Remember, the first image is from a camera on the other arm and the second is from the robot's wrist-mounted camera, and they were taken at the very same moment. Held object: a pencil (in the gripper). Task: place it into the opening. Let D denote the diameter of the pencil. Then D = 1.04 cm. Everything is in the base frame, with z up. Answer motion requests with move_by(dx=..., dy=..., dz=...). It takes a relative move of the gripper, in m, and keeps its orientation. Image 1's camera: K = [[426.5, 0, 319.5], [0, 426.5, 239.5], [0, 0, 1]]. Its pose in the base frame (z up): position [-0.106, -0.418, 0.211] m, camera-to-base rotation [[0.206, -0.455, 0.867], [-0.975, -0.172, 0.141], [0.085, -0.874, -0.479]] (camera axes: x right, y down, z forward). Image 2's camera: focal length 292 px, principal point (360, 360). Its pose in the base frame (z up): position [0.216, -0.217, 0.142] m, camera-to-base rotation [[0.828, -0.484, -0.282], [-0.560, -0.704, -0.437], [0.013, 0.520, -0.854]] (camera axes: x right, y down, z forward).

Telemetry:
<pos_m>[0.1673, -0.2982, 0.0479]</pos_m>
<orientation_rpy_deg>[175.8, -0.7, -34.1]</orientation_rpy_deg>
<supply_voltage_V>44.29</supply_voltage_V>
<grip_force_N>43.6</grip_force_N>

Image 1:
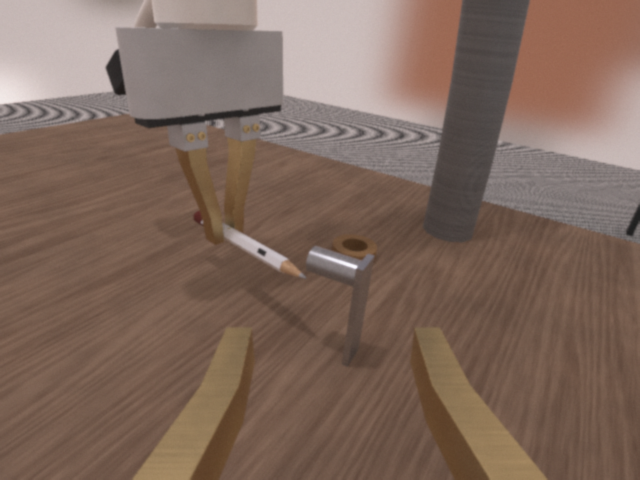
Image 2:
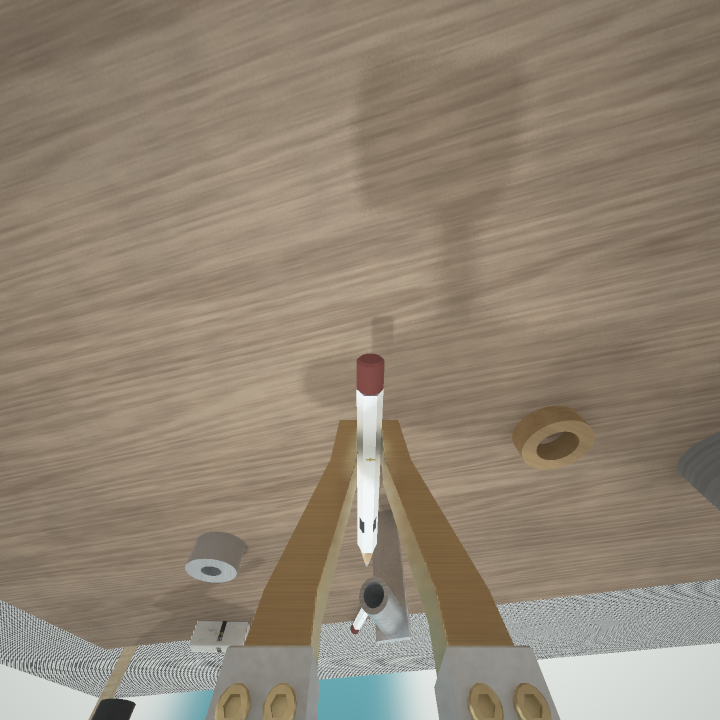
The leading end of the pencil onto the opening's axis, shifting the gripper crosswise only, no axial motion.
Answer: move_by(dx=0.0028, dy=-0.0007, dz=0.0136)
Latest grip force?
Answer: 43.6 N
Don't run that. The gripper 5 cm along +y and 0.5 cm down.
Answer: move_by(dx=0.0000, dy=0.0500, dz=-0.0050)
